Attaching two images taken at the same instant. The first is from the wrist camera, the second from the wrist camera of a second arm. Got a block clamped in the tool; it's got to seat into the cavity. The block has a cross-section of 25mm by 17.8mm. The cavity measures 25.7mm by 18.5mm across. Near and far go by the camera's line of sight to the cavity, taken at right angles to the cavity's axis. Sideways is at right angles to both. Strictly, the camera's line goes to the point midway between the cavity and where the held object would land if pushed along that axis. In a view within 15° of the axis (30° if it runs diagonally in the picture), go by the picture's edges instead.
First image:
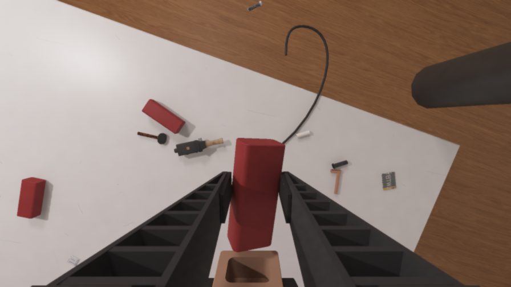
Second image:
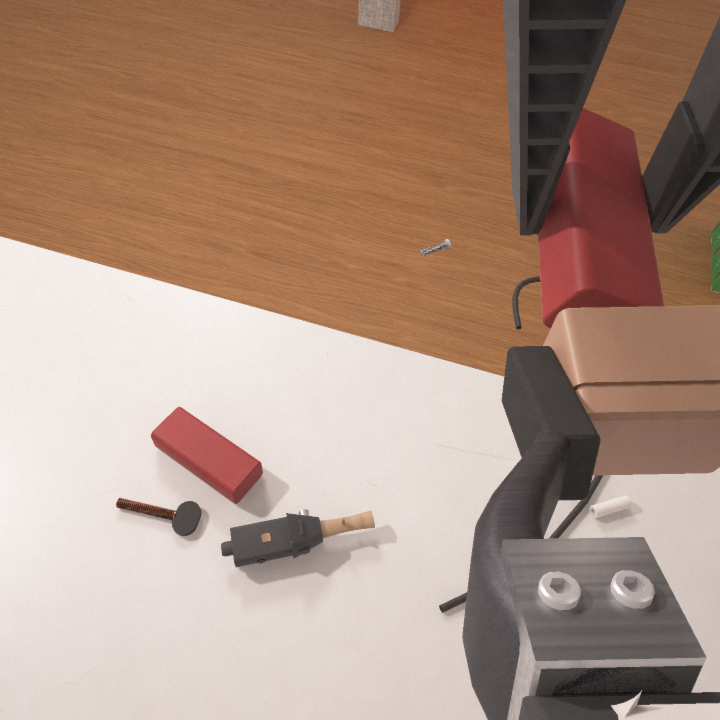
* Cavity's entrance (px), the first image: [248, 268]
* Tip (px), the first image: [248, 239]
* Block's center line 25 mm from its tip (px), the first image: [253, 203]
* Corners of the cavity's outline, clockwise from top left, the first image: [228, 257], [269, 257], [271, 282], [224, 282]
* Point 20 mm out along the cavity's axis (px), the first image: [248, 239]
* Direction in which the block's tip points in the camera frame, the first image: [-0.11, 0.97, 0.20]
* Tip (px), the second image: [603, 321]
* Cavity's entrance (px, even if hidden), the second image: [628, 346]
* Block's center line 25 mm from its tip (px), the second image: [594, 241]
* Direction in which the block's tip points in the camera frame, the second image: [-0.09, 0.86, -0.50]
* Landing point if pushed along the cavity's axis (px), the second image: [614, 367]
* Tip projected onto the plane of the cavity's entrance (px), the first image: [249, 257]
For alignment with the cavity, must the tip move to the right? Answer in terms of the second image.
Yes
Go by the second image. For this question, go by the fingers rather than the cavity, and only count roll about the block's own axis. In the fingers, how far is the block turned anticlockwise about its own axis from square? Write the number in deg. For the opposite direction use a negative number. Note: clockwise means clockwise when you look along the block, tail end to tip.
22.1
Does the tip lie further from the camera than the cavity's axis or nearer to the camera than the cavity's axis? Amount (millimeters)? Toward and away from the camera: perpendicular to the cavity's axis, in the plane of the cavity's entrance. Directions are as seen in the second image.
Further, 8.4 mm
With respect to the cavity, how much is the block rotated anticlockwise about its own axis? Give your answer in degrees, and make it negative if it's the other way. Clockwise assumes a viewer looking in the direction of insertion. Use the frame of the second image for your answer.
22.1
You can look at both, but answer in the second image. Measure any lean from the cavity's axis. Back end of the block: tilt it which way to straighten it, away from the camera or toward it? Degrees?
Toward the camera, 3.0°
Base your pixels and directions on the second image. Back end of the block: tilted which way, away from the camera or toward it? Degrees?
Away from the camera, 3.0°
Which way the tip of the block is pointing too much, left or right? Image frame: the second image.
It points too much to the left.
